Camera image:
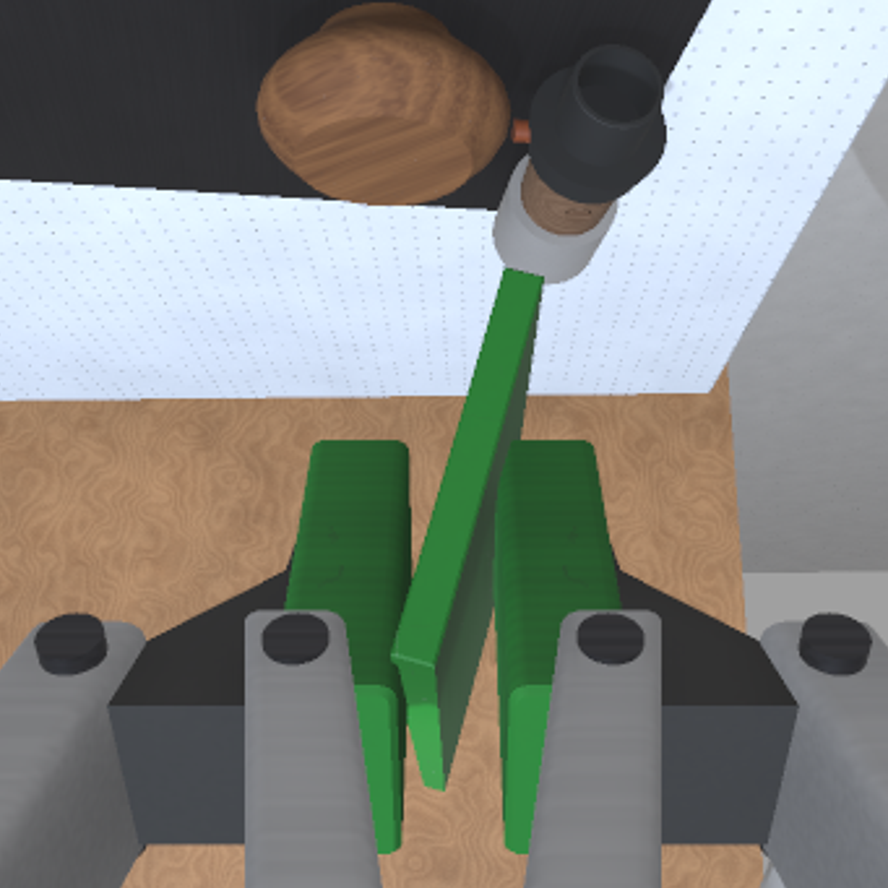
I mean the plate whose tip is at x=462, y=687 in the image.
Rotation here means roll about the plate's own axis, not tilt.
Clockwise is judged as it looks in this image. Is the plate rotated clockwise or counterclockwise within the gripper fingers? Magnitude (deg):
15 degrees clockwise
